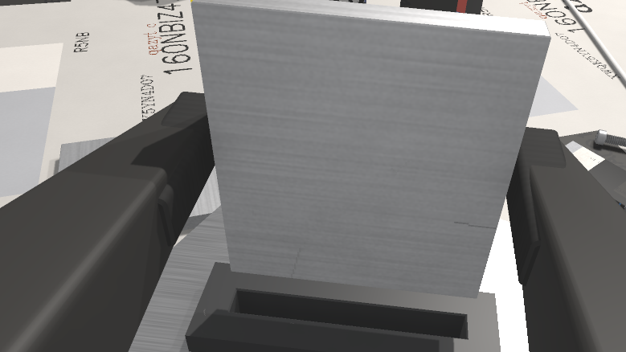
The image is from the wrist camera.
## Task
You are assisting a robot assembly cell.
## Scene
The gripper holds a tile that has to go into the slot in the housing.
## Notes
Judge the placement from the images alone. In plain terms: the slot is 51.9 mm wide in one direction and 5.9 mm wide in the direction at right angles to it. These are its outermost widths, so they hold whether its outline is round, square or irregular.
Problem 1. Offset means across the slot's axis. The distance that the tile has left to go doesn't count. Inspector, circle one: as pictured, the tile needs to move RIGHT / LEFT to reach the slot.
Left

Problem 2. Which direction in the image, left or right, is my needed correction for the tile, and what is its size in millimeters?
Left, 0.7 mm

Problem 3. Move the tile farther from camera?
No
